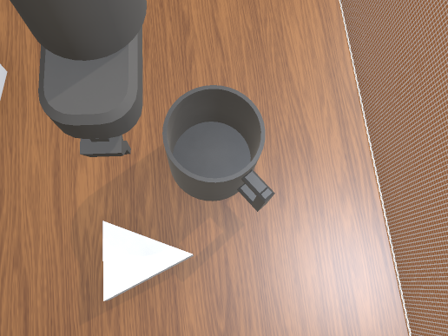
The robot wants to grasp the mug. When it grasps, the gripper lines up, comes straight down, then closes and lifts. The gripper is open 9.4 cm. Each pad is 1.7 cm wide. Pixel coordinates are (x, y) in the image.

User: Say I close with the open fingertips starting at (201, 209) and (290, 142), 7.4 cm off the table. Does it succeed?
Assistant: No
